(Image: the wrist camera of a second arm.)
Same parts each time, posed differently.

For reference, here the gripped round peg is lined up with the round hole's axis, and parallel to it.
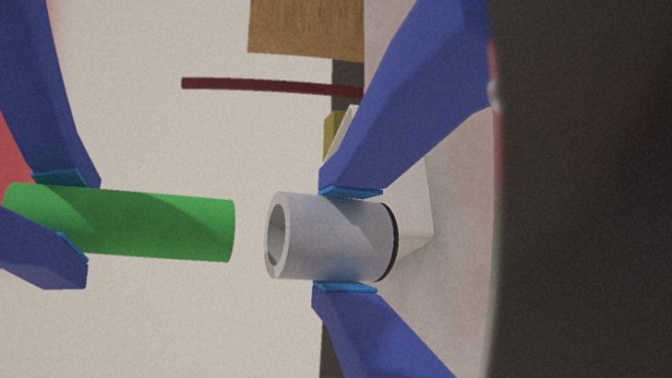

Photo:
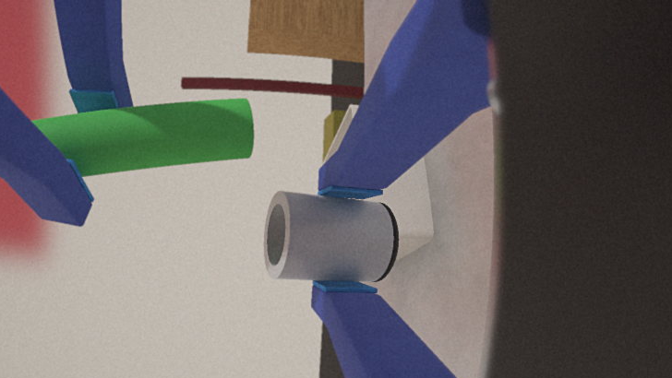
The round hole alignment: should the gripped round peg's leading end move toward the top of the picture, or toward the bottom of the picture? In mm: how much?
35 mm down

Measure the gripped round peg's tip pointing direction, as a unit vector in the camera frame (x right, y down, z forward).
[0.94, -0.13, 0.32]

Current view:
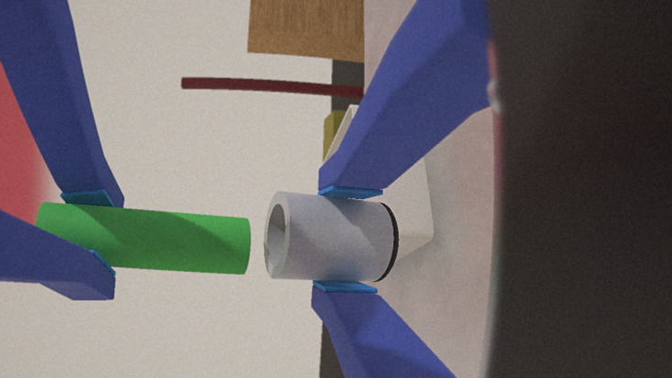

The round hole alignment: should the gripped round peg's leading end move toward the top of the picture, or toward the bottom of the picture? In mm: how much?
5 mm up

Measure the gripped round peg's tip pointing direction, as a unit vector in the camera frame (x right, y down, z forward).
[0.94, 0.07, 0.33]

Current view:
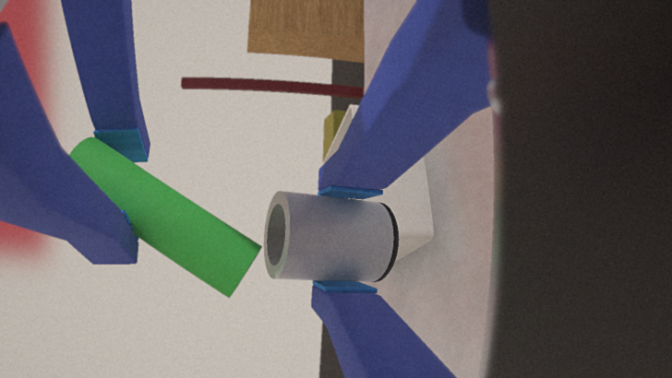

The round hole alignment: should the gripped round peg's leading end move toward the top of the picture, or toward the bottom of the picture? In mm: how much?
13 mm up

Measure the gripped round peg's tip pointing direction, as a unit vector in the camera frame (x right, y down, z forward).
[0.84, 0.54, 0.02]

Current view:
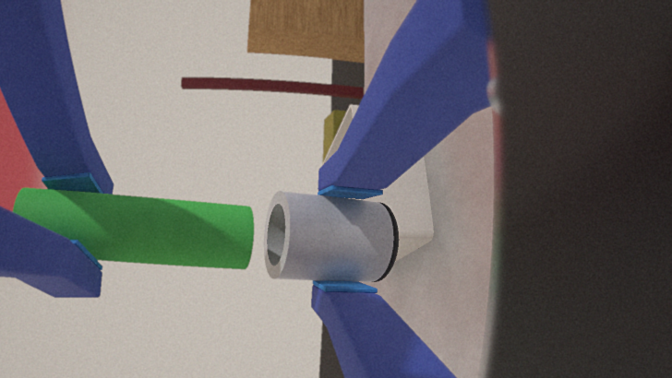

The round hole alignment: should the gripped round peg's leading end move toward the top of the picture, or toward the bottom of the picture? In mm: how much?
2 mm up

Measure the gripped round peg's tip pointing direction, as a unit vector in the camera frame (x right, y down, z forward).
[0.94, 0.07, 0.33]

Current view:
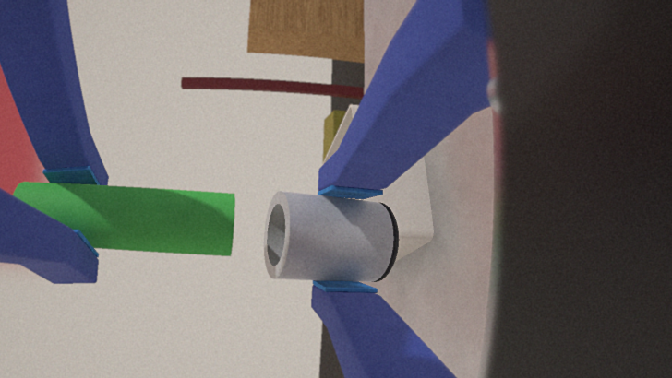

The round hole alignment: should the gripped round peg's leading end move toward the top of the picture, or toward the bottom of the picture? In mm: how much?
2 mm down

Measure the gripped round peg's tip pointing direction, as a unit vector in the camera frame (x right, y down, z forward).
[0.98, 0.06, 0.21]

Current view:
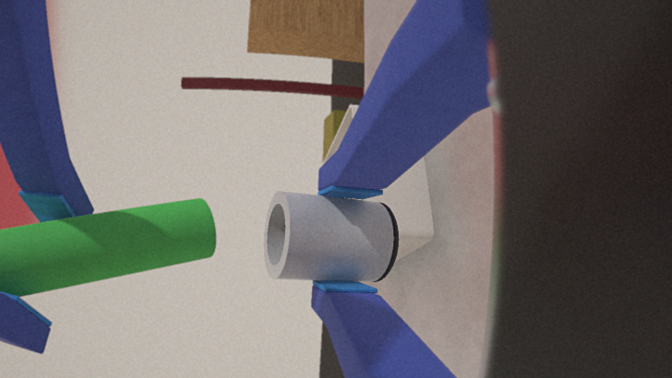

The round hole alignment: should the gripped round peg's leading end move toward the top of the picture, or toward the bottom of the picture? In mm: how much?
0 mm

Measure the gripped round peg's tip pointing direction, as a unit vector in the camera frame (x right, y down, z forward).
[0.81, -0.16, 0.56]

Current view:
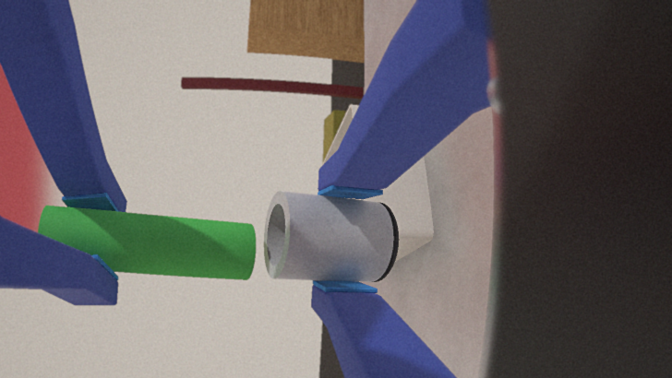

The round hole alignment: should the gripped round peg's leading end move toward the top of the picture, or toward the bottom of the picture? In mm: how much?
7 mm up

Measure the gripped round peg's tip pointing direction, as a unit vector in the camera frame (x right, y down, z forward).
[0.93, 0.08, 0.36]
